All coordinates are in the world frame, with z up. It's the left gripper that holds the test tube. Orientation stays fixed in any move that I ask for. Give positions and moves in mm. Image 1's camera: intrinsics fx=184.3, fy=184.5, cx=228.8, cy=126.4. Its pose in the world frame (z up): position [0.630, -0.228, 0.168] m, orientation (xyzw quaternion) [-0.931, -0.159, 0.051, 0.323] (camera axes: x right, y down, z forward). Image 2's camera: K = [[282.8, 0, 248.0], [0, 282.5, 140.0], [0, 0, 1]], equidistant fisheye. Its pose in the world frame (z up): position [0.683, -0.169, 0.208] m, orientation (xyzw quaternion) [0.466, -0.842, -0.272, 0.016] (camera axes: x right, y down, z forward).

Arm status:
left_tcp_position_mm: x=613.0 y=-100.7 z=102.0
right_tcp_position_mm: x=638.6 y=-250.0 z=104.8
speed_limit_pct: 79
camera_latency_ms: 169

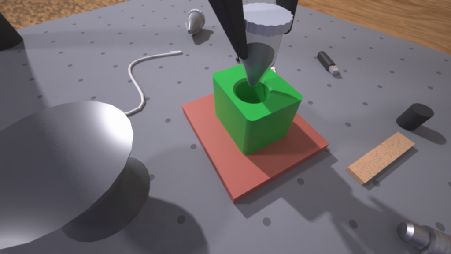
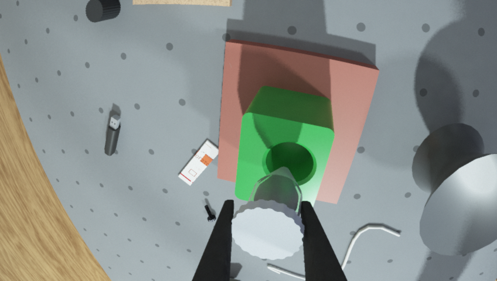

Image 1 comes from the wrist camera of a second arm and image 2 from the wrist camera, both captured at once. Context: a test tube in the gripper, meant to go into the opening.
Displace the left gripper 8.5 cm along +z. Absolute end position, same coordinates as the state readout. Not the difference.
x=613.0 y=-100.7 z=187.0
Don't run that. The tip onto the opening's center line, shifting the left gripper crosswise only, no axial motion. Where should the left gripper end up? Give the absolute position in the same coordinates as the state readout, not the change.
x=614.5 y=-105.0 z=102.0
